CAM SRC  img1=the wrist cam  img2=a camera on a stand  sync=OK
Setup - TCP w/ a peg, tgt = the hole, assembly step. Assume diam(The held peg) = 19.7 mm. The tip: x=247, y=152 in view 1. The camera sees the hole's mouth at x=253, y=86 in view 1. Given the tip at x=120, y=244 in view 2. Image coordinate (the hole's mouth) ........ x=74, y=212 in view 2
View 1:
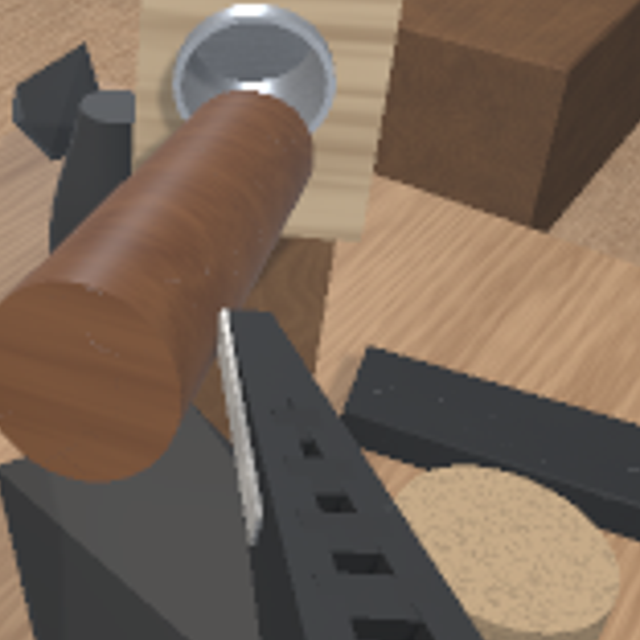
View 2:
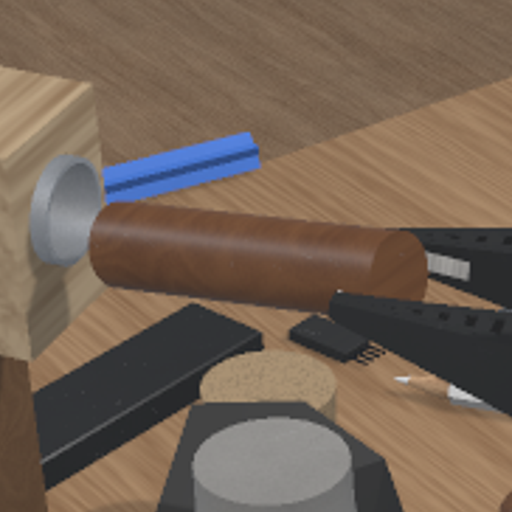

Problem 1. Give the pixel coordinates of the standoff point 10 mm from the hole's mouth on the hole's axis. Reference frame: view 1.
x=253, y=116

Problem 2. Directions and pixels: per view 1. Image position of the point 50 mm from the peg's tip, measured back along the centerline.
x=160, y=268

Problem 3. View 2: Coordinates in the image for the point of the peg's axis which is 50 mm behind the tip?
x=290, y=264

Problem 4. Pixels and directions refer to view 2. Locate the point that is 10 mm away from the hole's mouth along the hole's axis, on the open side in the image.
x=114, y=220

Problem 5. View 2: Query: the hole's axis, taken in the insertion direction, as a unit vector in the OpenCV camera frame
[-0.95, -0.21, 0.21]

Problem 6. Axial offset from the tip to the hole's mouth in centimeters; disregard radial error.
1.1 cm

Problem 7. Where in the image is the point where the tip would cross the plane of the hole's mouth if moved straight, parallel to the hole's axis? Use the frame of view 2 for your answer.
x=76, y=235

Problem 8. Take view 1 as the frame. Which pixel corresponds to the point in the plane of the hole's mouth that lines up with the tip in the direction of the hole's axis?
x=247, y=119

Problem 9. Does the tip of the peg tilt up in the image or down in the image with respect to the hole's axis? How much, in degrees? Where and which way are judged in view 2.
down, 4 degrees

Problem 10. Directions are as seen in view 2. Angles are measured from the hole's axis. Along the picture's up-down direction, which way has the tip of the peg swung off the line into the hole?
Downward

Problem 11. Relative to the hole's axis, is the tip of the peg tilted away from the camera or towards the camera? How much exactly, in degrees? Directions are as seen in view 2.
away, 17 degrees

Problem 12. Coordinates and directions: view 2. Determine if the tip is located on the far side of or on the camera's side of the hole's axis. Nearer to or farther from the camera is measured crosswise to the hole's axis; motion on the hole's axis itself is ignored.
far side
